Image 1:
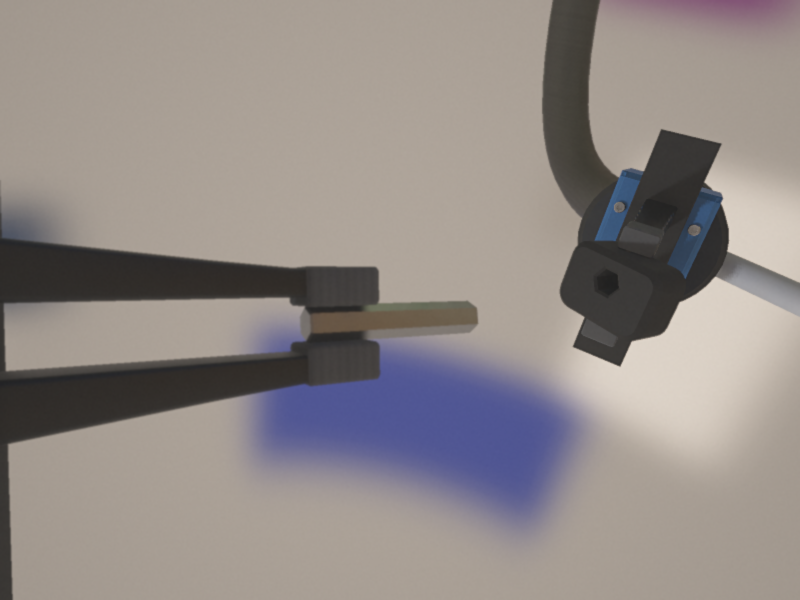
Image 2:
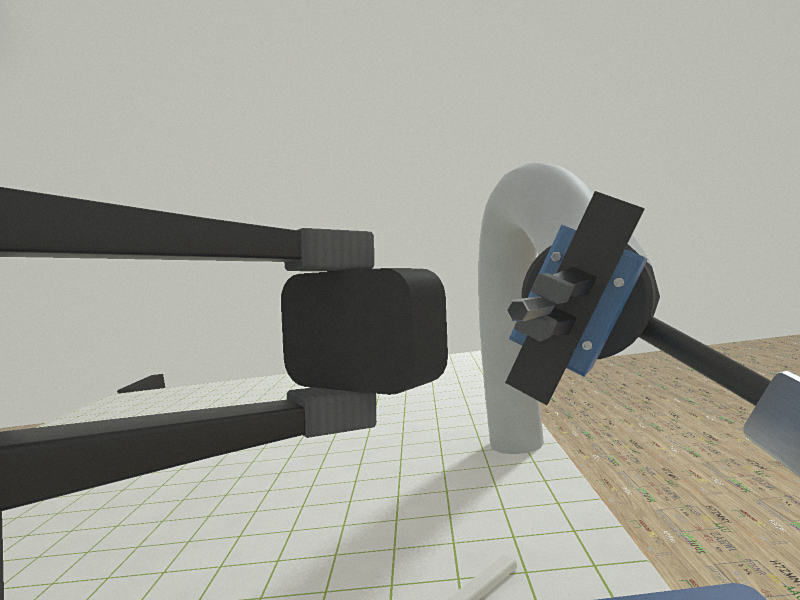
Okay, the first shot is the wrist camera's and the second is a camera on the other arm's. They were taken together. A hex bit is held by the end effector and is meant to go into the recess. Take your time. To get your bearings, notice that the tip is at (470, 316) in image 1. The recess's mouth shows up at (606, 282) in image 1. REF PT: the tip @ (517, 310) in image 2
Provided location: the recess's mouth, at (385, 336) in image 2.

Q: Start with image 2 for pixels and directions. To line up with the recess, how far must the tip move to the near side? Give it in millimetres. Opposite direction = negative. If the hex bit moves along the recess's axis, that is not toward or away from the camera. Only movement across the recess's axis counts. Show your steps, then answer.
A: Image 2: tip at (517, 310), recess at (385, 336)
Image 1: tip at (470, 316), recess at (606, 282)
Let g be the gap along the axis, d the offset away from image 2's camera, and s the offset downward in image 2
s ≈ -0.7 mm
In image 2 it looks 44.5 mm out along the axis: 0.57 g - 0.82 d = 44.5
In image 1 it looks 32.1 mm out along the axis: 0.55 g + 0.65 d - 0.53 s = 32.1
Solving: g = 66.9 mm, d = -7.8 mm
=> -7.8

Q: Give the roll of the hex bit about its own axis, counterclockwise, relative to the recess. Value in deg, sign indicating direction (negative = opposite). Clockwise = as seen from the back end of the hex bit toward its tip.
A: 3

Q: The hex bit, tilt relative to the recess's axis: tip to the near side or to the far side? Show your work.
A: Tip at (517, 310)
30 mm back along its center line: (537, 306)
If it were straight, that would be at (545, 305)
The difference has a component of 8.0 px to the far side
At about 2.59 px/mm, that's 8.0 / 2.59 = 3.1 mm
Its back end leans asin(3.1 / 30) = 6° that way, so its tip points to the near side
=> Near side

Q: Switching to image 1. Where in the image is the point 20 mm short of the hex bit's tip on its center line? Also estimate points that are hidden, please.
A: (401, 319)

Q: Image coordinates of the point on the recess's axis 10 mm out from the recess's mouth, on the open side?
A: (587, 284)

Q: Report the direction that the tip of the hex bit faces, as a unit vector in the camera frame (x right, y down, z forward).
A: [0.87, -0.02, 0.50]

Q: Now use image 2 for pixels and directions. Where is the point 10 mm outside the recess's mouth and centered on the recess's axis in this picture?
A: (408, 332)

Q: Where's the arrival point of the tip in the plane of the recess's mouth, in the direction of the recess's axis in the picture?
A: (411, 328)

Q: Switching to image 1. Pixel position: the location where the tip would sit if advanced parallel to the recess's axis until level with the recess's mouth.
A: (622, 297)

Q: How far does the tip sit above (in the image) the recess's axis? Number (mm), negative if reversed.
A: -5.5

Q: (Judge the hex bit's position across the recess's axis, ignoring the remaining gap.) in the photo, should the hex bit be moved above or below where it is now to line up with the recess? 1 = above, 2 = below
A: 1
